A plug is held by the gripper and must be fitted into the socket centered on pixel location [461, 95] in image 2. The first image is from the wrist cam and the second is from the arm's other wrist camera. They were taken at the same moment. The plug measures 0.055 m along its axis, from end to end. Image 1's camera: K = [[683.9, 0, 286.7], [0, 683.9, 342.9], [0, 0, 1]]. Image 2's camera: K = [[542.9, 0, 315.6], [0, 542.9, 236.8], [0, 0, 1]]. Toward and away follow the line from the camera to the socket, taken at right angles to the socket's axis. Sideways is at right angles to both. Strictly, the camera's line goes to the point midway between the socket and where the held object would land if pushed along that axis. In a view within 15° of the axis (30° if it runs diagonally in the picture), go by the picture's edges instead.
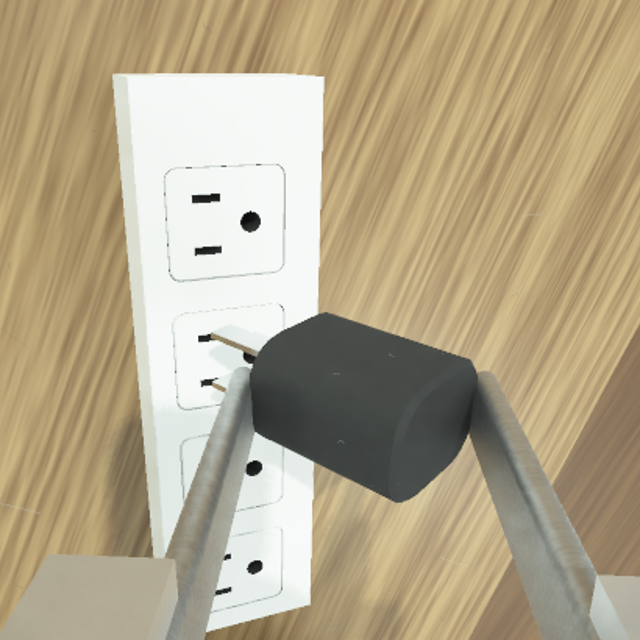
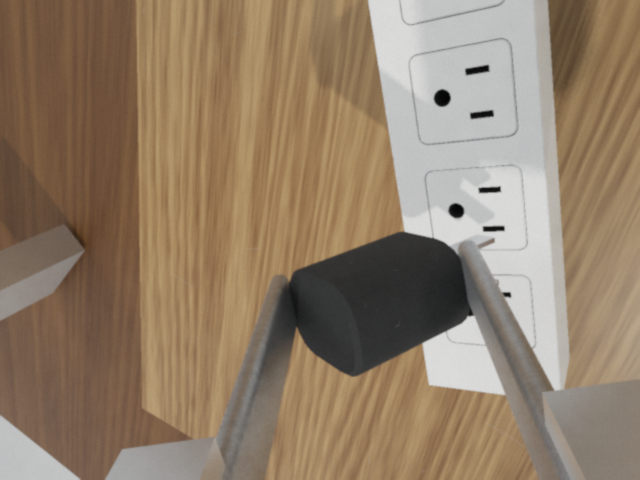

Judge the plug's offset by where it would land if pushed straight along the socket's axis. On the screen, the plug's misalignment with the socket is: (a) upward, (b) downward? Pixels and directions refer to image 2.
(b) downward
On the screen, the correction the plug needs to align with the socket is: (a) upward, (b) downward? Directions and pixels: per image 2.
(a) upward
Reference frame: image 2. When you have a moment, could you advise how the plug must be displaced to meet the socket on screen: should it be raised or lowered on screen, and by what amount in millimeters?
Raised, 43.0 mm
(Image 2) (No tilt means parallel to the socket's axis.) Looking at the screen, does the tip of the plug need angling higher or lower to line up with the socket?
Lower
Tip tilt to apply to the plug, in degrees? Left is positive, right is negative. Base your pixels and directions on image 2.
+30°
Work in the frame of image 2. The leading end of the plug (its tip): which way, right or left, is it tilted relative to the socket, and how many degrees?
Right, 30°
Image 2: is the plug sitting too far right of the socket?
yes
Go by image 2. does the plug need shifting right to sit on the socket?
no
